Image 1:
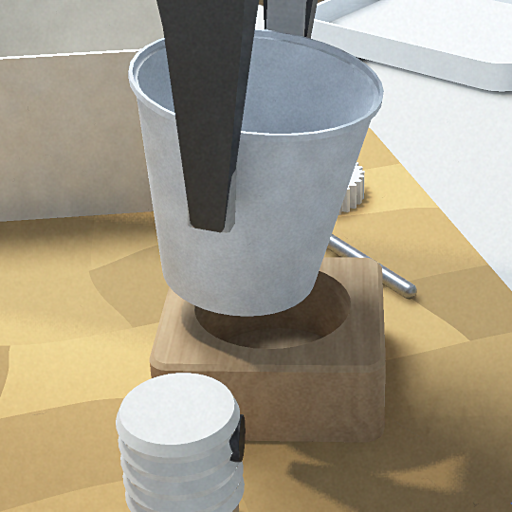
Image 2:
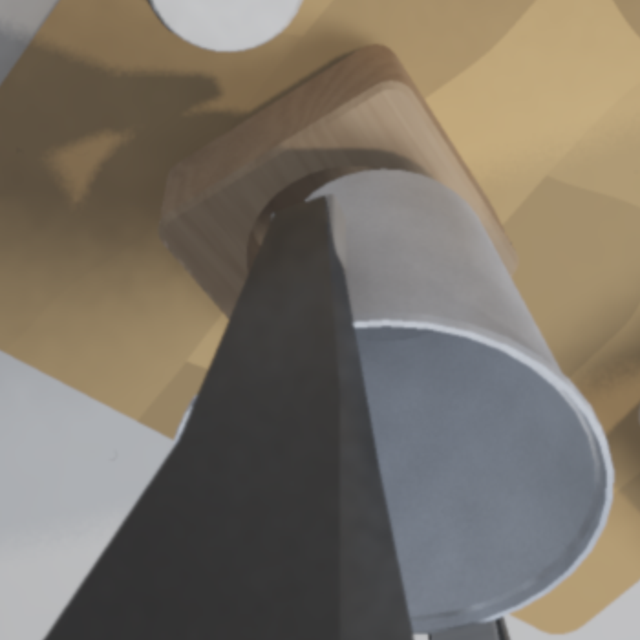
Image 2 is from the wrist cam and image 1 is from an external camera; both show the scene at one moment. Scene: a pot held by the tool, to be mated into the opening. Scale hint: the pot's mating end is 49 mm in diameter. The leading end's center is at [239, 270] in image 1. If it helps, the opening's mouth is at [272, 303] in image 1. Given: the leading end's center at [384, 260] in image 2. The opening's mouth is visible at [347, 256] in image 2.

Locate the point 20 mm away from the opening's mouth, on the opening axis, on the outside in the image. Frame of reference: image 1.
[270, 251]

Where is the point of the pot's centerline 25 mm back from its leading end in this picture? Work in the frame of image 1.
[245, 203]

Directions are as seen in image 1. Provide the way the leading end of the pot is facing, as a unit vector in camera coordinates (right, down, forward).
[-0.10, 0.84, 0.54]

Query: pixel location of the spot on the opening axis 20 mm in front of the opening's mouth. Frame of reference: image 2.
[356, 302]

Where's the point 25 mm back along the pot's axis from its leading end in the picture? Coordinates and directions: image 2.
[385, 329]

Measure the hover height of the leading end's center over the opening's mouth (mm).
14.1

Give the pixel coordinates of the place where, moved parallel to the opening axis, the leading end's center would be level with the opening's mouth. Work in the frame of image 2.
[376, 229]

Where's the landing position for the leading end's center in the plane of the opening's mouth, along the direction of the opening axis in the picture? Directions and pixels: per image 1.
[241, 307]

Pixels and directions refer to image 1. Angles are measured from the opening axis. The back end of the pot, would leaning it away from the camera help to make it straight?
Yes

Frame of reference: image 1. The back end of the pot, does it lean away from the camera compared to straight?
No

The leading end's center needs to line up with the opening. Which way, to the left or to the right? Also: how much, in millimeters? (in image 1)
10.4 mm right

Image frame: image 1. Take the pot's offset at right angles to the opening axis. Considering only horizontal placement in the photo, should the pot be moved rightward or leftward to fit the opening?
It should be moved rightward.

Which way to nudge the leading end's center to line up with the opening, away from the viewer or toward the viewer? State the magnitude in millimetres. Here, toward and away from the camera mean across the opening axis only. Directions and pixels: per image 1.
1.4 mm away

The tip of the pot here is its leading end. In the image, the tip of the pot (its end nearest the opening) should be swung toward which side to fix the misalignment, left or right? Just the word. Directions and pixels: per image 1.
right

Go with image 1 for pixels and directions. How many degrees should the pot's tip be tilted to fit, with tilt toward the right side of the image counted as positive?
7°

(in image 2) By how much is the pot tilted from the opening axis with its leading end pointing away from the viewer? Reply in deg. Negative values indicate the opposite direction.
-1
